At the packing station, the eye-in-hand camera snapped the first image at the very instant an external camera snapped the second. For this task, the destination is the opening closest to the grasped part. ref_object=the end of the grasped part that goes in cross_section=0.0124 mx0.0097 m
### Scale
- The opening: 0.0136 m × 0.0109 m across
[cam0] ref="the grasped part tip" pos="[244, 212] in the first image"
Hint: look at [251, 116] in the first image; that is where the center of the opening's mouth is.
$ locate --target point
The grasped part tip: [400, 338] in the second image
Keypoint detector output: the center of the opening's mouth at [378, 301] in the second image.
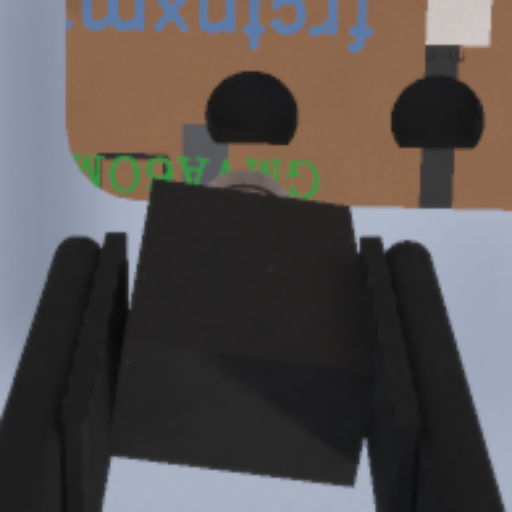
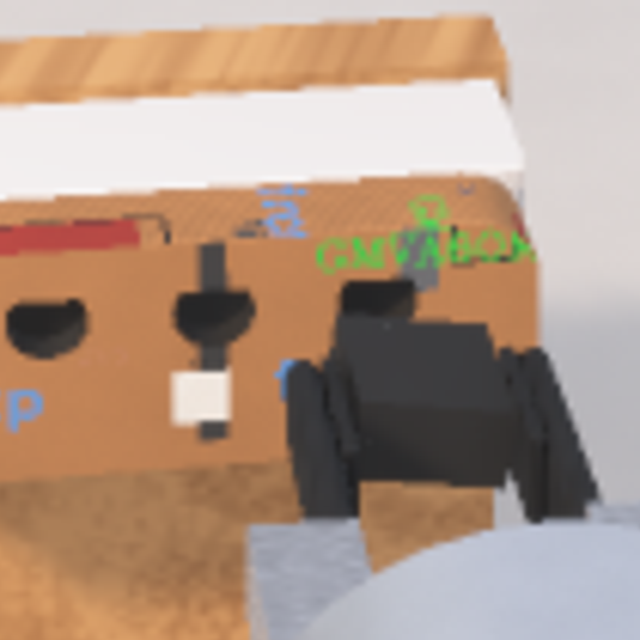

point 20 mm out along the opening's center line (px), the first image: [247, 159]
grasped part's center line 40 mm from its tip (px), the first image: [241, 412]
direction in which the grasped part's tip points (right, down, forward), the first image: [0.00, -0.29, 0.96]
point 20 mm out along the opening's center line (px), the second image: [396, 364]
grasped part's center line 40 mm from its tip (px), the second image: [433, 444]
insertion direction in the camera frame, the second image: [-0.21, -0.48, 0.85]
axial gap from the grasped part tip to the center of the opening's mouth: 22.2 mm
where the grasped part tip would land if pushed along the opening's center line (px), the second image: [379, 268]
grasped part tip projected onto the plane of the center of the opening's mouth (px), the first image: [249, 158]

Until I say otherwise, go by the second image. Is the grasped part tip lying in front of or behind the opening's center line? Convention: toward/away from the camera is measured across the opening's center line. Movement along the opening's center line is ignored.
in front

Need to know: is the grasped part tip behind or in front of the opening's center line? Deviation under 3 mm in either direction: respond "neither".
in front

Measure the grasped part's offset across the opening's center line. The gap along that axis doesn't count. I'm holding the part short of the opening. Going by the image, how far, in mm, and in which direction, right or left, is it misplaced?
1.8 mm, right

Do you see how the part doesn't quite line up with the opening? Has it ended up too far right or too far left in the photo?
It's ended up too far right.

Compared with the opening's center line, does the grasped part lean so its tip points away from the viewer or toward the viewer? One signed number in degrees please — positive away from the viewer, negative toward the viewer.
8

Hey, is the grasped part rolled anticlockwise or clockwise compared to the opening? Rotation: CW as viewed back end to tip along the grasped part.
clockwise

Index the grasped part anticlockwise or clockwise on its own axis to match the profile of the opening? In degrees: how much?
anticlockwise, 8°

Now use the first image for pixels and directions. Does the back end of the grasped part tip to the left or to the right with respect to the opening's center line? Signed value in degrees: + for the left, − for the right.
-2

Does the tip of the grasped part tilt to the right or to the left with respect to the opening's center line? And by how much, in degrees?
left, 2°
